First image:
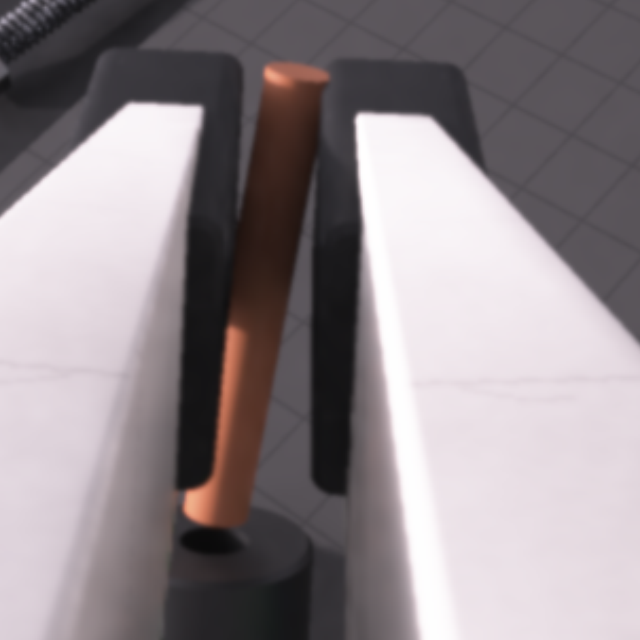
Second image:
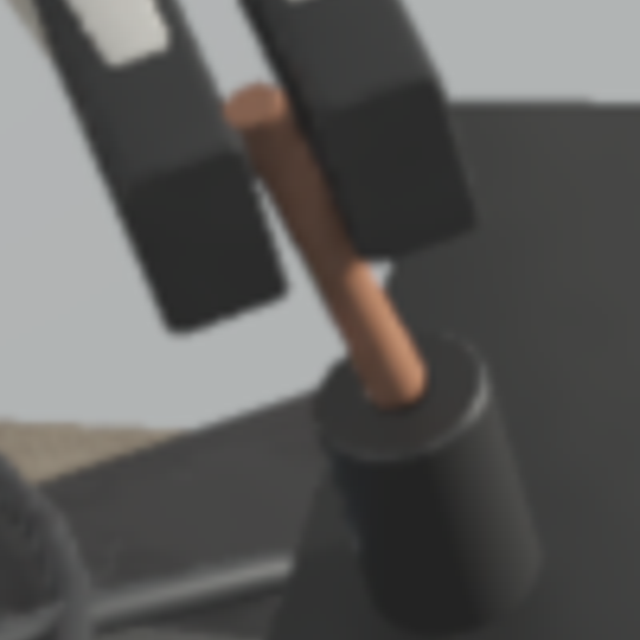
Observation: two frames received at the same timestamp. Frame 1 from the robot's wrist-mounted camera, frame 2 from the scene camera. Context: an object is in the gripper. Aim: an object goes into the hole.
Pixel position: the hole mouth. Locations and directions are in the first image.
(213, 540)
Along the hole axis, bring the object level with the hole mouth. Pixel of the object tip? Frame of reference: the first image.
(215, 534)
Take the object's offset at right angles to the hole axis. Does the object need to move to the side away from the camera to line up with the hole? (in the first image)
No
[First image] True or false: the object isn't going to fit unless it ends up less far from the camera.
True
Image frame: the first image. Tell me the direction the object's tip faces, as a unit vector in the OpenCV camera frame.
[-0.19, 0.97, 0.16]
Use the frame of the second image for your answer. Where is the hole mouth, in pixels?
(398, 391)
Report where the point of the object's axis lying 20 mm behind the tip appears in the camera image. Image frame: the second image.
(302, 201)
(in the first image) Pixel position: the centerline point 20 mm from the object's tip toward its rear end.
(270, 225)
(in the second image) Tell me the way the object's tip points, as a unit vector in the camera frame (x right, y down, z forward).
[0.40, 0.72, 0.57]
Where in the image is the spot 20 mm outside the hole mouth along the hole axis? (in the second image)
(337, 196)
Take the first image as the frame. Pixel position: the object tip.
(216, 512)
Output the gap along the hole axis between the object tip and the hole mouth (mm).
1.5
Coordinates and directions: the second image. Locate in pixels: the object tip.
(396, 384)
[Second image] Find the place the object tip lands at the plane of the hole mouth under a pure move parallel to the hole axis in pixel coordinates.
(401, 399)
